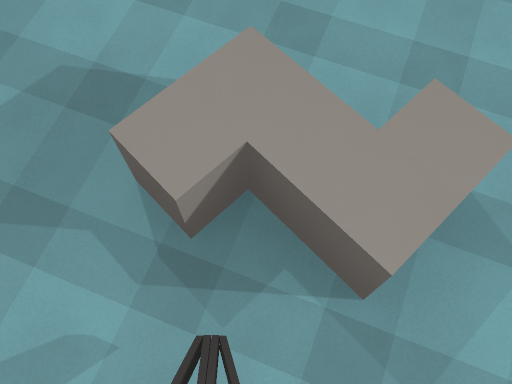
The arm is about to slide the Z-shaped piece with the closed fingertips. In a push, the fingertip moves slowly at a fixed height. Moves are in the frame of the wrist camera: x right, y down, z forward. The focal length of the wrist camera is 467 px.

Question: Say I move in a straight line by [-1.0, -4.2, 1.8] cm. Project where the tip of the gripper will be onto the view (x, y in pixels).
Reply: [182, 166]

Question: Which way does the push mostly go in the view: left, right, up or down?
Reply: up

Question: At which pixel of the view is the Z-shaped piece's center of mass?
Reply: [306, 162]

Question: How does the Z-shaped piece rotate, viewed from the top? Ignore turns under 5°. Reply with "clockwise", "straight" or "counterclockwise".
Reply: clockwise
